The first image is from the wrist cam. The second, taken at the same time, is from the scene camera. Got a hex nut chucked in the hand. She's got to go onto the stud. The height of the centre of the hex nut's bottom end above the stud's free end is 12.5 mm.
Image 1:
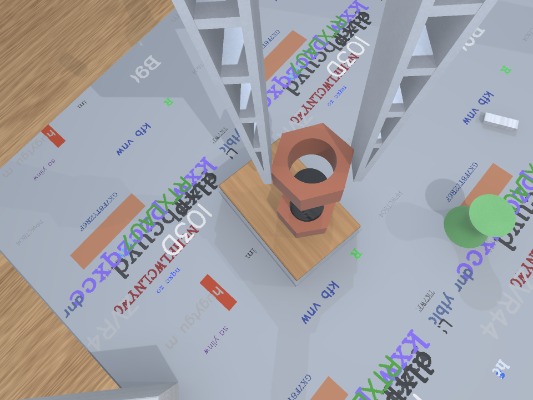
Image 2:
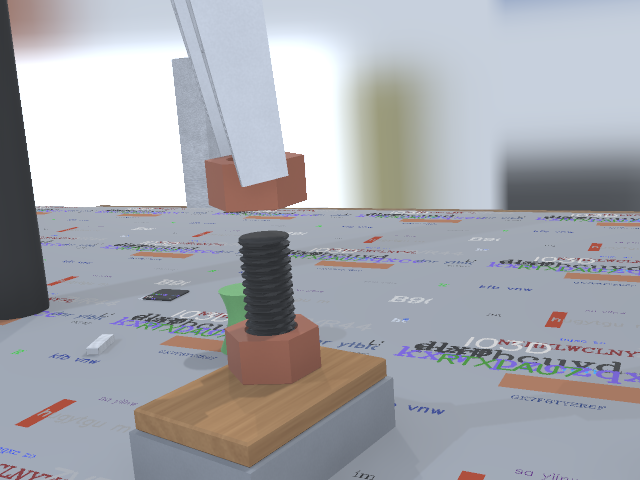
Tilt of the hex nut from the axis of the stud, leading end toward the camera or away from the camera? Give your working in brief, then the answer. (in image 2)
If it were straight, the hex nut would be seen about 82° from end-on
It's seen about 80° from end-on
Its back end leans 82 - 80 = 2° toward the camera, so its leading end points away from the camera
Final answer: away
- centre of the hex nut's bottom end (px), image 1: (311, 174)
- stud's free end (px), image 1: (309, 185)
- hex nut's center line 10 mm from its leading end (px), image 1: (311, 166)
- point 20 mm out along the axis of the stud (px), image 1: (312, 171)
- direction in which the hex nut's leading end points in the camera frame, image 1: [0.10, 0.28, 0.96]
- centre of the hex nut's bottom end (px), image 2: (257, 202)
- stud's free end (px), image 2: (263, 235)
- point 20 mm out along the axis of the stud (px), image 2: (259, 182)
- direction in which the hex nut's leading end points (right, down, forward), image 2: [0.06, 0.97, 0.23]
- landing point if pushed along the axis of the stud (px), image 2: (260, 235)
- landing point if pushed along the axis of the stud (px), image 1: (309, 183)
